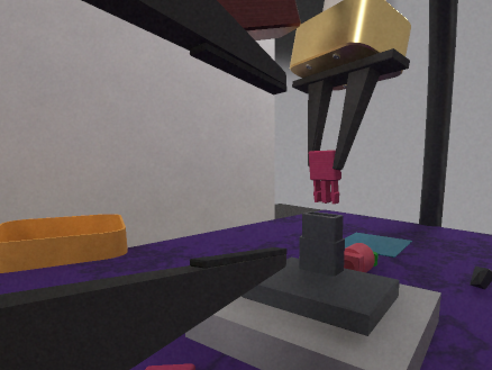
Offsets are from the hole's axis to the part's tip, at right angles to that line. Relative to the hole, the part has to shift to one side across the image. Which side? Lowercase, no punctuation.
left

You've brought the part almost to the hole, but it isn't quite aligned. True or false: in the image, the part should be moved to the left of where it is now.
True

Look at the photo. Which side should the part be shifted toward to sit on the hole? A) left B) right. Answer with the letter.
A

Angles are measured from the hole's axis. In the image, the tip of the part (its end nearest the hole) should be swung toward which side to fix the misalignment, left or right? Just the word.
left
